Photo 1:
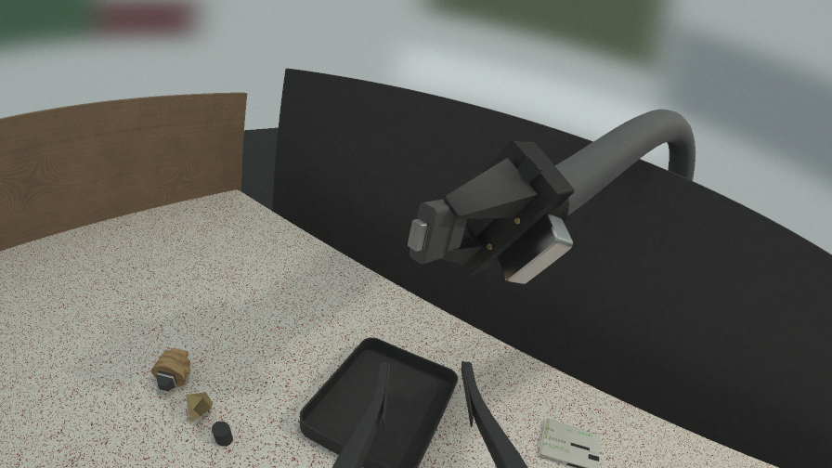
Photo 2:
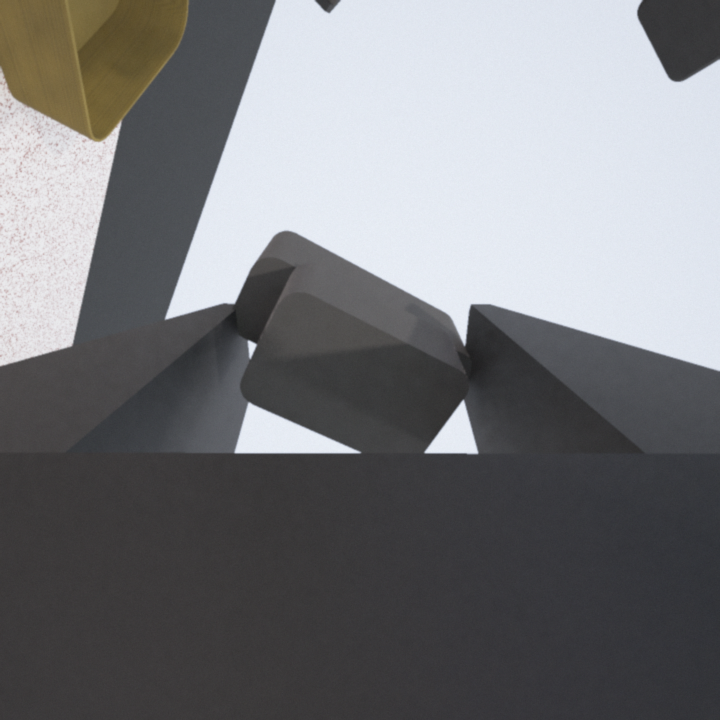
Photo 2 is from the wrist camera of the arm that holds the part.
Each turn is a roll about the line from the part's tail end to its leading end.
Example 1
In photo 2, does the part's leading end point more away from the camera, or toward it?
away
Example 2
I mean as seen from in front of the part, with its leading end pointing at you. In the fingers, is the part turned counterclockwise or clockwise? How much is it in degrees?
28 degrees counterclockwise
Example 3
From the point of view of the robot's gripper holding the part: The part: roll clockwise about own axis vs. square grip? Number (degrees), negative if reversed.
28
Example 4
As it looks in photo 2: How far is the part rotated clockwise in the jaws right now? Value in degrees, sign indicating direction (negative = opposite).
28
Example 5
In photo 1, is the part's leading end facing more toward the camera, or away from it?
toward
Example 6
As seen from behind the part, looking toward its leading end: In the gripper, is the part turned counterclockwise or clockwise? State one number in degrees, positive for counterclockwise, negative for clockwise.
-28
